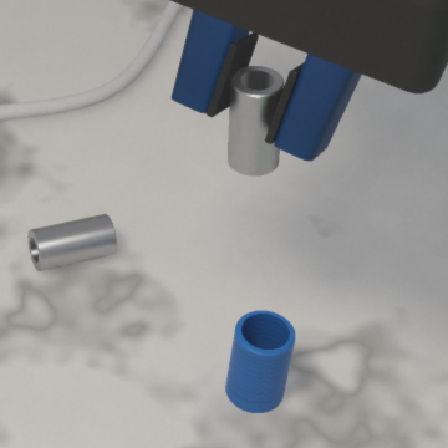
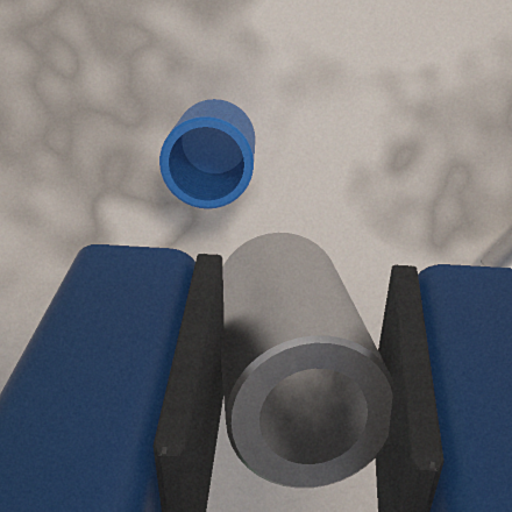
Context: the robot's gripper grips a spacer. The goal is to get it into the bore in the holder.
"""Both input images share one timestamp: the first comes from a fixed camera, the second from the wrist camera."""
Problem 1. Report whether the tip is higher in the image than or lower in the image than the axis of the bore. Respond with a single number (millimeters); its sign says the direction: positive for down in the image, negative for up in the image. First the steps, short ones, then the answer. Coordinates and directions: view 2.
Tip at (278, 290), bore at (206, 164)
Gap along the axis ≈ 43.2 mm
Pushed straight in, it lands at (272, 172)
Its miss has a component of 8.8 px down in the image
Scale that way ≈ 7.12 px/mm
Offset = 8.8 / 7.12 = 1.2 mm
So: 1.2
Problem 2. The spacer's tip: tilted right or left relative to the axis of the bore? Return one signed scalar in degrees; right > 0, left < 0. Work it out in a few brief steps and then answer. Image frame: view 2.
Tip at (278, 290)
10 mm back along its center line: (293, 346)
If it were straight, that would be at (280, 346)
The difference has a component of 13.3 px right
At about 14.61 px/mm, that's 13.3 / 14.61 = 0.9 mm
Its tail end leans asin(0.9 / 10) = 5° that way, so its tip points left
So: -5
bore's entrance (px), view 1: (265, 331)
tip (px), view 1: (253, 159)
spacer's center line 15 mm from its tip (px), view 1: (256, 97)
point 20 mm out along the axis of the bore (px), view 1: (278, 264)
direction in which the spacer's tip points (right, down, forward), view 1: [0.00, 0.78, 0.63]
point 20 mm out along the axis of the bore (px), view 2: (192, 202)
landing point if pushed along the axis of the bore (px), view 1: (228, 312)
